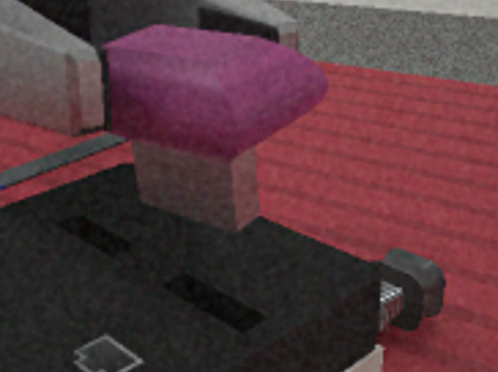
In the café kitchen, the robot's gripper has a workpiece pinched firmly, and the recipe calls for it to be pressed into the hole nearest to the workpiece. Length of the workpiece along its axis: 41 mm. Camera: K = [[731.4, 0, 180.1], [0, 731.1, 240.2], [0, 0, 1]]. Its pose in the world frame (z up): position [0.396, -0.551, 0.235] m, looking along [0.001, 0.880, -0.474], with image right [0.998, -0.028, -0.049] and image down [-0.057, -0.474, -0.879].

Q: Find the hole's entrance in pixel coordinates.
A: (212, 300)
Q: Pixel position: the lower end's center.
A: (198, 209)
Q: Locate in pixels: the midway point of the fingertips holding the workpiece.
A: (195, 77)
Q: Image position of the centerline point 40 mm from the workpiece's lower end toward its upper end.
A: (179, 45)
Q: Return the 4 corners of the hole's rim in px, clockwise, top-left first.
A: (159, 285), (185, 272), (269, 317), (242, 333)
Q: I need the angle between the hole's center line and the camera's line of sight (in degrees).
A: 57 degrees
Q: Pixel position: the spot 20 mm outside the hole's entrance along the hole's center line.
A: (209, 230)
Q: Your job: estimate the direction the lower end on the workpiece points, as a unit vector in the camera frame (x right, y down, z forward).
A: [0.11, 0.85, 0.51]
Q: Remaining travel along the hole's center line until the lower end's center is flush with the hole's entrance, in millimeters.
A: 24.5 mm
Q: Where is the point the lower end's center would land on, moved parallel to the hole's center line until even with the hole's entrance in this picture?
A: (201, 295)
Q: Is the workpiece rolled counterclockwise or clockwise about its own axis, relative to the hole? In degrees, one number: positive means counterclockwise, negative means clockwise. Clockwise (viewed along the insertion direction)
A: 7
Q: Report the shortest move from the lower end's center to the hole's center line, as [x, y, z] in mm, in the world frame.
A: [2.5, -2.6, 0.0]
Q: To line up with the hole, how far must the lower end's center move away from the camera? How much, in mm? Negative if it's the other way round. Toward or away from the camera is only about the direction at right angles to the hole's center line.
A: -2.5
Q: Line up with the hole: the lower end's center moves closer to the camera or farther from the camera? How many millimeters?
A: closer, 2.5 mm
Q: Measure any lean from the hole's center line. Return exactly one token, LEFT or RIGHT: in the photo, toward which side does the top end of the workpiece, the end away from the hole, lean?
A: LEFT
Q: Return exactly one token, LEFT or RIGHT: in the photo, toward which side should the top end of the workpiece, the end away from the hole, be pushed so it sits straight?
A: RIGHT
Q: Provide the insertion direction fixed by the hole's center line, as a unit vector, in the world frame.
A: [0.00, 0.00, -1.00]
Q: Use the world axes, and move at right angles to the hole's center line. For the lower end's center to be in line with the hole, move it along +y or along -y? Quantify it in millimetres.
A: -y, 2.6 mm
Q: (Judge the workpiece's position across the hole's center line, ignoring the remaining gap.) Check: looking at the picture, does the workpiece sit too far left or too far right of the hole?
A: Too far left
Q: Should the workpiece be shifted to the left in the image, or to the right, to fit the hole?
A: It should be shifted to the right.
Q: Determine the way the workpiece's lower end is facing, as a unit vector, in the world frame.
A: [0.06, 0.05, -1.00]
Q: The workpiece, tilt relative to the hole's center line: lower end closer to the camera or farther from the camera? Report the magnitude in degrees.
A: farther, 3 degrees
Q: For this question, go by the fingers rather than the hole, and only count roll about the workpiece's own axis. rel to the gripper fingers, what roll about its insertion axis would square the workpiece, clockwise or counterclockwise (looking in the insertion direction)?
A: clockwise
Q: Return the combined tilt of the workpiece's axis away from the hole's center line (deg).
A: 5 degrees
